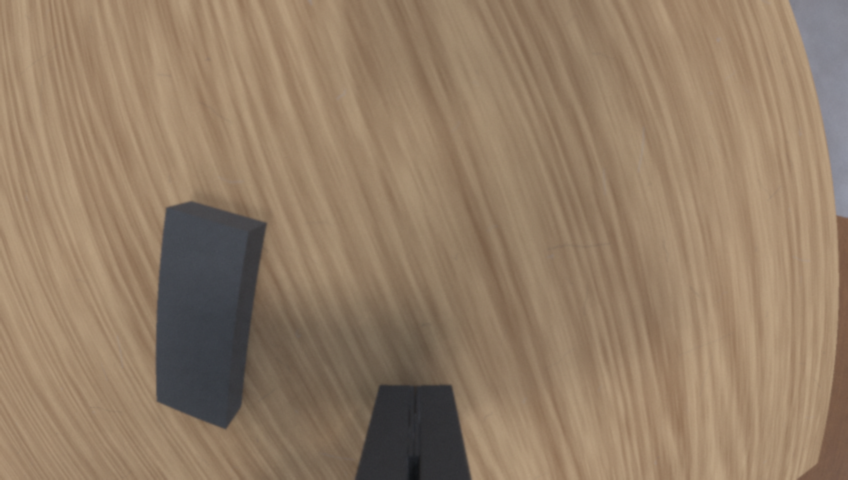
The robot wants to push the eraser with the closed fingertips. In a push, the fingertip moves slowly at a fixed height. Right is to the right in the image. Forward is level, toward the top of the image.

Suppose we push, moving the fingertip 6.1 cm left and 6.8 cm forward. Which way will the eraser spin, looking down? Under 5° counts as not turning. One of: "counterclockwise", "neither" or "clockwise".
counterclockwise

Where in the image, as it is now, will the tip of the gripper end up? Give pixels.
[182, 174]

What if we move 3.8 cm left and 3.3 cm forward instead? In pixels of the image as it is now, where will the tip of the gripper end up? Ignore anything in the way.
[271, 307]

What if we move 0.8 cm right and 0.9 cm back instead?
[444, 440]
